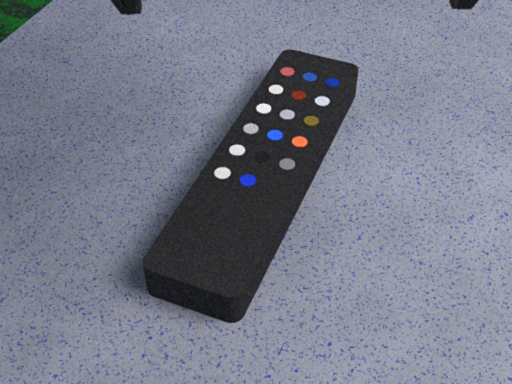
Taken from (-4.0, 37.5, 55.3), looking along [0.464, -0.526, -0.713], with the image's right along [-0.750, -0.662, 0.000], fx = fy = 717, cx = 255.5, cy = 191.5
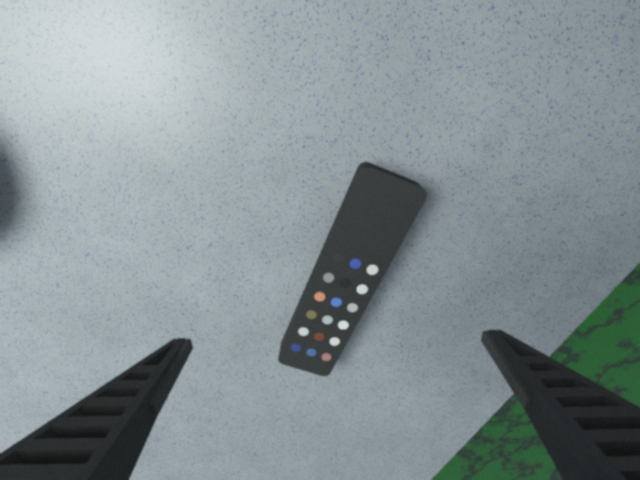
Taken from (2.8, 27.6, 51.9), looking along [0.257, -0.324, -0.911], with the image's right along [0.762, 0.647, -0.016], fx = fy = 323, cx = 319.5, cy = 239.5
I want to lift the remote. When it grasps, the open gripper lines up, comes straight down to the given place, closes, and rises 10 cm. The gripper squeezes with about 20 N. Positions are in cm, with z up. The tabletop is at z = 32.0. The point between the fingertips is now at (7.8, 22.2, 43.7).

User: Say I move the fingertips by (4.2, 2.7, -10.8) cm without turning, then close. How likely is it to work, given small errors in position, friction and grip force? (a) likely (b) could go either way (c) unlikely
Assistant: b
